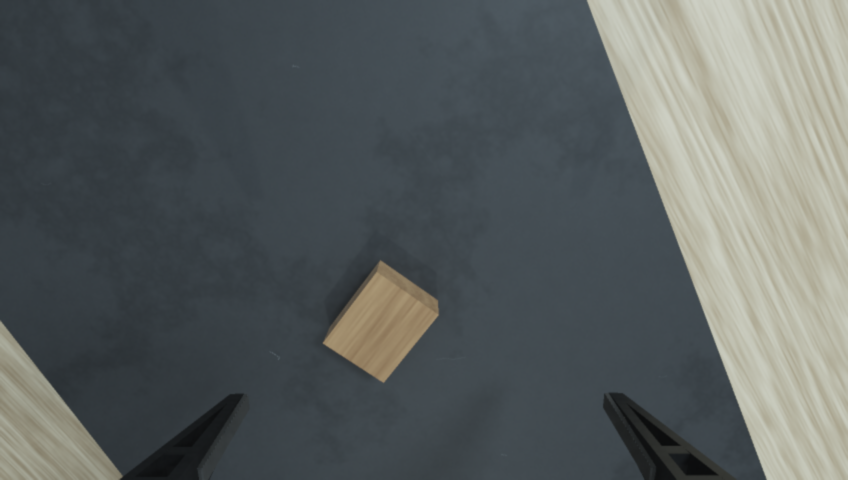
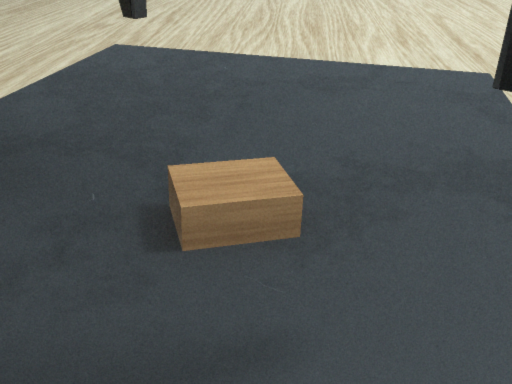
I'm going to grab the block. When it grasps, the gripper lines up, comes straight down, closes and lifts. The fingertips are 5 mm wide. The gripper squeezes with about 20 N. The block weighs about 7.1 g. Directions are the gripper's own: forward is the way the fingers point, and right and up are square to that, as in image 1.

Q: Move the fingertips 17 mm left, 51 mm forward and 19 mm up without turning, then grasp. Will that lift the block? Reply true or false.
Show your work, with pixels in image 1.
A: Open fingertips: [247, 275] and [513, 274]
Their height above the table: 3 mm
Way in: clear.
The fingers overlap it by 10 mm from their tips.
They meet a corner or a slope.
That's too steep for friction to hold.
Answer: false

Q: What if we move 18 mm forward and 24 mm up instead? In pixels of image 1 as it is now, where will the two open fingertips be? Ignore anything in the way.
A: [263, 295] and [588, 294]

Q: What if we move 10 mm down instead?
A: [252, 431] and [599, 431]
